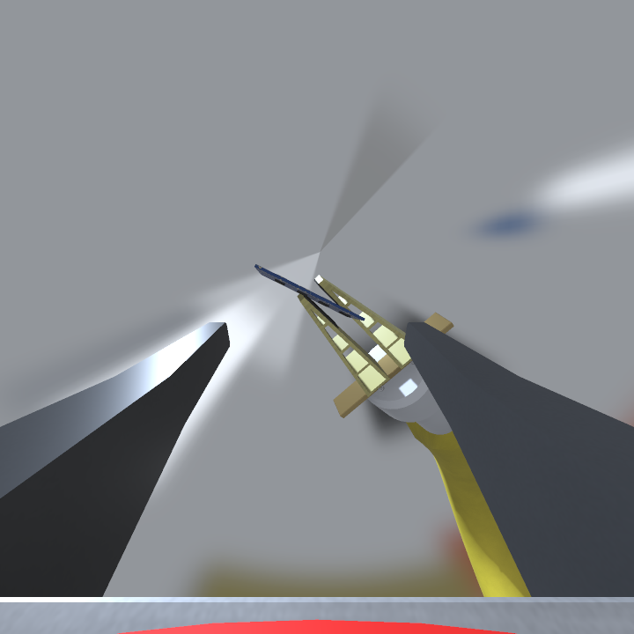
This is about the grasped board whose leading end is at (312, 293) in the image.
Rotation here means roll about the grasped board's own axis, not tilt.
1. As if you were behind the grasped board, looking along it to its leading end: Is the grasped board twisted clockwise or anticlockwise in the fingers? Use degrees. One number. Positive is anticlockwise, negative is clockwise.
-20
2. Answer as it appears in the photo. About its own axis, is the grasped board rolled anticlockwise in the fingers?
Yes
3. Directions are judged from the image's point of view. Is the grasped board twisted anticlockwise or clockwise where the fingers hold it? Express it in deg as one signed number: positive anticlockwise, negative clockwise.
20
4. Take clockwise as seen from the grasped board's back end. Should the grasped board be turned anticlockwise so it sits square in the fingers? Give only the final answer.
Yes
